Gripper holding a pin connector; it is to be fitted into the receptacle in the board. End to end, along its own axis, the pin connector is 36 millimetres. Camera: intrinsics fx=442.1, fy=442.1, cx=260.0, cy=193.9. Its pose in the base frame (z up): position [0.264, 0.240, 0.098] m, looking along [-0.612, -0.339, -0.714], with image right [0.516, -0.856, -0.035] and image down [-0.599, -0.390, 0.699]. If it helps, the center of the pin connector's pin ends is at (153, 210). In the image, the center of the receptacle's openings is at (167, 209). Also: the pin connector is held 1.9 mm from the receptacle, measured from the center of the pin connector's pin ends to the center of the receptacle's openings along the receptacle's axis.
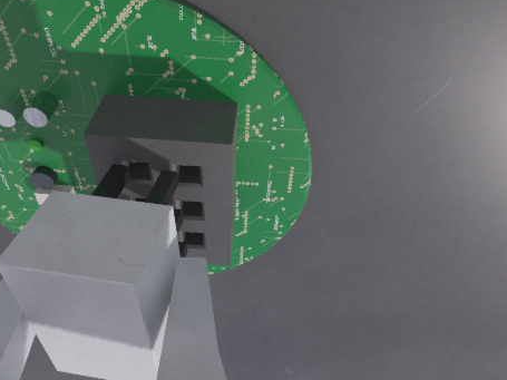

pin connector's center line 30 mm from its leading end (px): (102, 311)
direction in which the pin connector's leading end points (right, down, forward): [0.16, -0.65, 0.74]
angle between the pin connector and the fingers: 11 deg
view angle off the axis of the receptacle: 48 deg
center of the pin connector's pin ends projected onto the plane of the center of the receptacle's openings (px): (154, 205)

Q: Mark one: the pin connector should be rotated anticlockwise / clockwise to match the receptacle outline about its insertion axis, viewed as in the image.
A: clockwise

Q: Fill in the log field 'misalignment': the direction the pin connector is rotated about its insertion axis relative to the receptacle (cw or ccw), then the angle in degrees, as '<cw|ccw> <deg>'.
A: ccw 3

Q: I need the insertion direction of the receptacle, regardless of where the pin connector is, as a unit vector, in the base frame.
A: [0.00, 0.00, -1.00]

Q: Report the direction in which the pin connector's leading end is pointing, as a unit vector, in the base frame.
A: [0.02, -0.14, -0.99]

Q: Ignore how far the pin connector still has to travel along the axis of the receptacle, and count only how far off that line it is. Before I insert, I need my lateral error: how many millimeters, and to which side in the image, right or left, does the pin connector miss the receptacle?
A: 3.3 mm, left

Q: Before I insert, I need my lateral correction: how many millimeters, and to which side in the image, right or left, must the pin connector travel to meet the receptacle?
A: 3.3 mm, right

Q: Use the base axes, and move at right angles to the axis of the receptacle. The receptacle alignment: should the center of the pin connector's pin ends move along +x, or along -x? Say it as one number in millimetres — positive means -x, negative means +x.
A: -0.4

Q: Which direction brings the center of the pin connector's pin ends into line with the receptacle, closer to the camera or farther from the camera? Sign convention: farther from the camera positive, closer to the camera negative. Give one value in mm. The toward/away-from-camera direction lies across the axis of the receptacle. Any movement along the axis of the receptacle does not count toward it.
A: 0.3

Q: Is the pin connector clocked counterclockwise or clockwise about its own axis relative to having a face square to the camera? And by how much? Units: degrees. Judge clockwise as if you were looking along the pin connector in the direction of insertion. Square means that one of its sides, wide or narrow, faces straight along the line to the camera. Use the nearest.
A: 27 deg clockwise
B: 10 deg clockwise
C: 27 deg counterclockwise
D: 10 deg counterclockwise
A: C

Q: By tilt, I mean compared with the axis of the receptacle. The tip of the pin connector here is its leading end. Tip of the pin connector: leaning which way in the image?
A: Right

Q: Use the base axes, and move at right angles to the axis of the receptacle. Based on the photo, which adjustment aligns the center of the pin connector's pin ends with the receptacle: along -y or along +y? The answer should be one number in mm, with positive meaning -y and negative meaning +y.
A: 3.3
